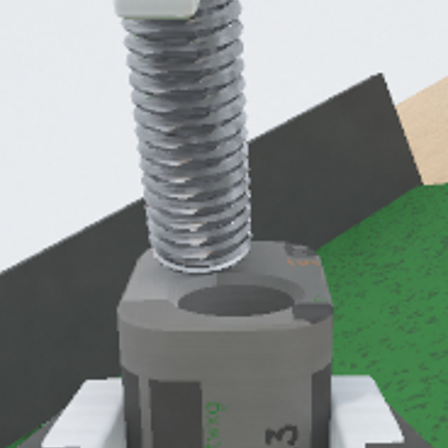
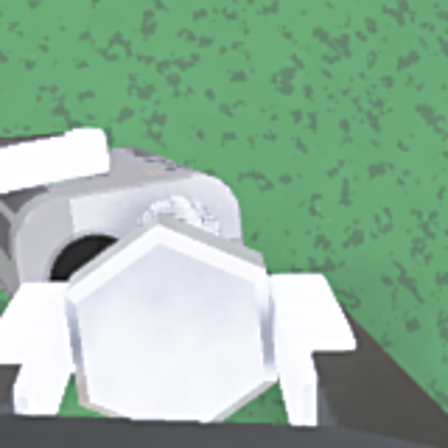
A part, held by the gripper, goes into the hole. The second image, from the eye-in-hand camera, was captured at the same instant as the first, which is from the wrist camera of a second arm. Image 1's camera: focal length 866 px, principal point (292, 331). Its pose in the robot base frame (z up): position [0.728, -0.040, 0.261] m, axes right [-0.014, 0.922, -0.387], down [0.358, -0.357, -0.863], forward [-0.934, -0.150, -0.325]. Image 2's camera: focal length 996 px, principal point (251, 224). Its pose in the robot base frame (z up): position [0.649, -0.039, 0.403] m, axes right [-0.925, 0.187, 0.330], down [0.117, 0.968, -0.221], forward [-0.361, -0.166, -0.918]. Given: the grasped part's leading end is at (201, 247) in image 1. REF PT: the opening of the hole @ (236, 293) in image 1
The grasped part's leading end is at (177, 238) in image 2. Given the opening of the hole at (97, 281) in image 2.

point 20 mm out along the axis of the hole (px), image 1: (234, 150)
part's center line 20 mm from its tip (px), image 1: (191, 130)
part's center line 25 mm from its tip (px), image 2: (175, 272)
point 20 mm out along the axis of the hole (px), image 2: (126, 309)
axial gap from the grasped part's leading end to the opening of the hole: 2.5 mm
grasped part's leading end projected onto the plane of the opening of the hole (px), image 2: (173, 236)
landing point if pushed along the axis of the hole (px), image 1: (202, 263)

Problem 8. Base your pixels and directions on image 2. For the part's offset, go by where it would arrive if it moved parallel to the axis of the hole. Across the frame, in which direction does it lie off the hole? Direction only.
right

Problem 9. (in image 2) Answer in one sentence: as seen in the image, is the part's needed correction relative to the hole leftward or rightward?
Its needed correction is leftward.

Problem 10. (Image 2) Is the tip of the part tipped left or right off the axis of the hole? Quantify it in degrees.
19° right

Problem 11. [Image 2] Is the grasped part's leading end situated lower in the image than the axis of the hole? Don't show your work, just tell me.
no

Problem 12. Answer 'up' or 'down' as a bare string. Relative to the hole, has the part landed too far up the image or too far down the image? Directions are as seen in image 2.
up
